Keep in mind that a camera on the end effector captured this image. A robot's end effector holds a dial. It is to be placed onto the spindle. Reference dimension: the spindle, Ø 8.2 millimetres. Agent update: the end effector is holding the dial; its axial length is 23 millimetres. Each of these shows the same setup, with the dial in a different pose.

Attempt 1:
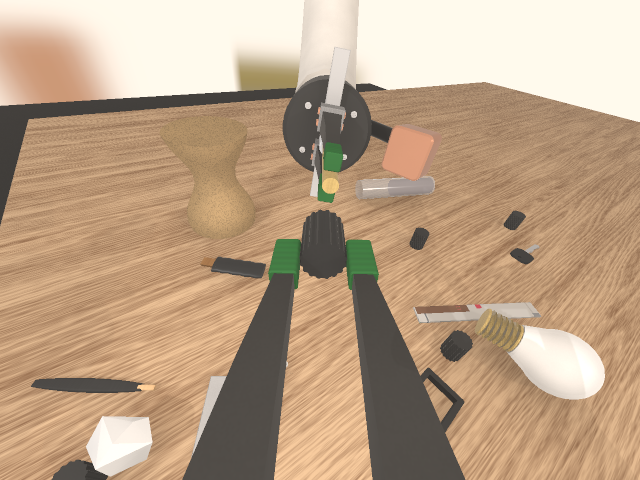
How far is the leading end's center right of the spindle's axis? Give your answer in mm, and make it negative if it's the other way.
-3.9
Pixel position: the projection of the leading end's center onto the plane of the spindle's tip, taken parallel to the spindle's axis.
(323, 200)
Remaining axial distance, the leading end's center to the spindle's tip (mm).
24.3 mm

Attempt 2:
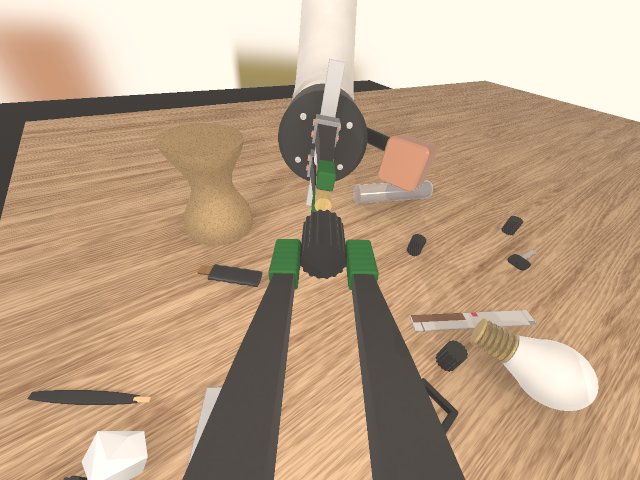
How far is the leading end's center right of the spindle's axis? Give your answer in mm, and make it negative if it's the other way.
0.0
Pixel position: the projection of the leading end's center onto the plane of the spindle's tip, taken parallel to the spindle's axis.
(323, 205)
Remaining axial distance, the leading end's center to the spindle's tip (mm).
18.4 mm

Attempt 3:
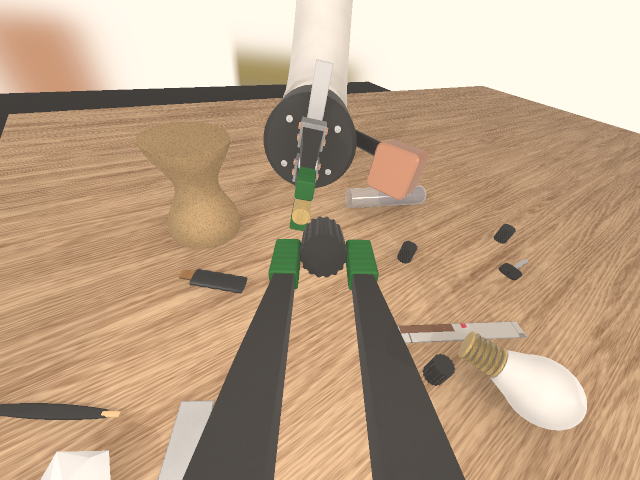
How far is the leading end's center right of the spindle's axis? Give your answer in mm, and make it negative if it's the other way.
+10.2
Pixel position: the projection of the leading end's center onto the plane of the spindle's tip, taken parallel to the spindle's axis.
(322, 224)
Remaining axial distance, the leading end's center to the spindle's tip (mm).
8.4 mm

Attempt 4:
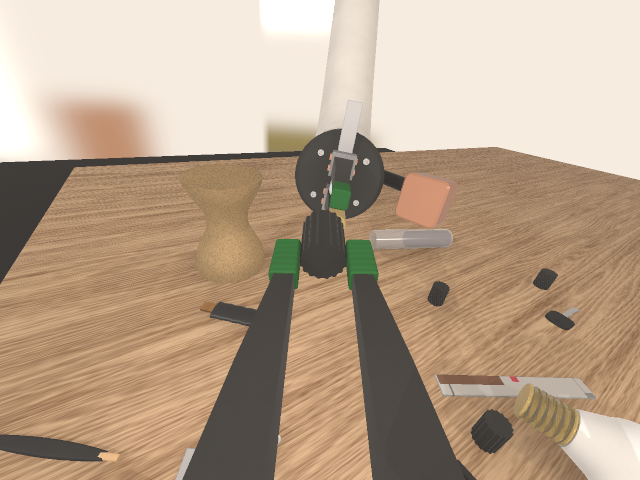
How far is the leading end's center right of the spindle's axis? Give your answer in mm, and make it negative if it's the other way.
-5.4
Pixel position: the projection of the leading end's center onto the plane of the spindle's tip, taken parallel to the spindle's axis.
(323, 223)
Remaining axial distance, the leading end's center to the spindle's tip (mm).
4.3 mm

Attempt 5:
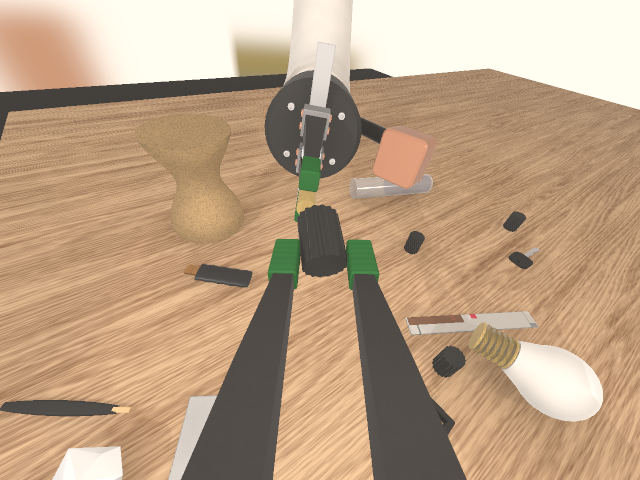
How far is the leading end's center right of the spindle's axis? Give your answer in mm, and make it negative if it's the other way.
+5.1
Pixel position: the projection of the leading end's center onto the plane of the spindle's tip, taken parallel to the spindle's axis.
(317, 210)
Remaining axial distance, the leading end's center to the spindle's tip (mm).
6.5 mm

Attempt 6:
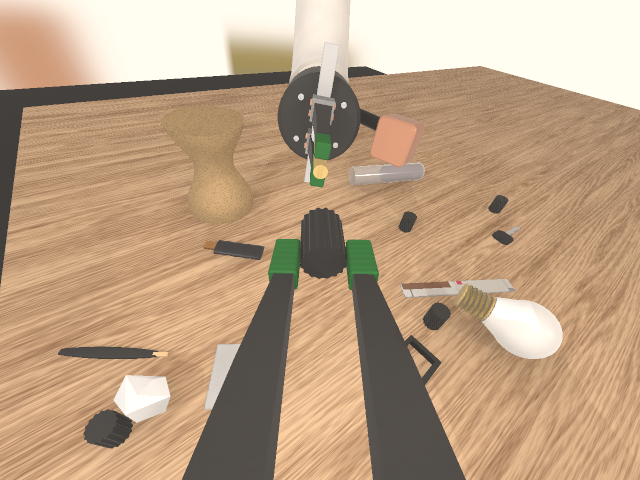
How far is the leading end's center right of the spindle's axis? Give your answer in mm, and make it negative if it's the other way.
-0.1
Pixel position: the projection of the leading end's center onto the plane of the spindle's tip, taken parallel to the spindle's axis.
(320, 176)
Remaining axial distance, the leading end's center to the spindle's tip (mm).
46.6 mm

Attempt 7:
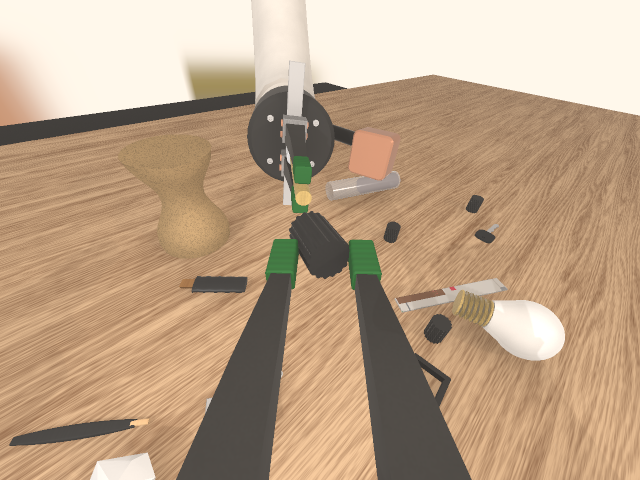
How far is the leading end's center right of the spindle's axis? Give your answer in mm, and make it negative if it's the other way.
-0.7
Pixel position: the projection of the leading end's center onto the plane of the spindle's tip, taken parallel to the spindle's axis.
(302, 200)
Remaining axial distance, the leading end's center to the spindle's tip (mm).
27.1 mm

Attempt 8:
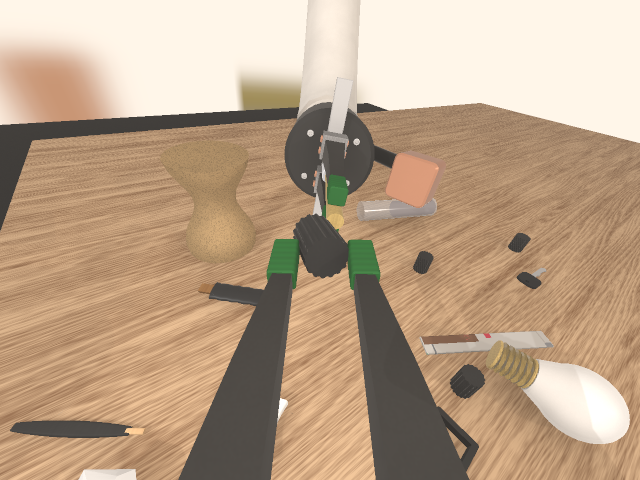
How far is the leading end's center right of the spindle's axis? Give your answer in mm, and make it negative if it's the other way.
-10.2
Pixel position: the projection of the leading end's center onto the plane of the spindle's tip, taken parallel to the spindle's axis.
(313, 221)
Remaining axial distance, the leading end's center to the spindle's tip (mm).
9.7 mm
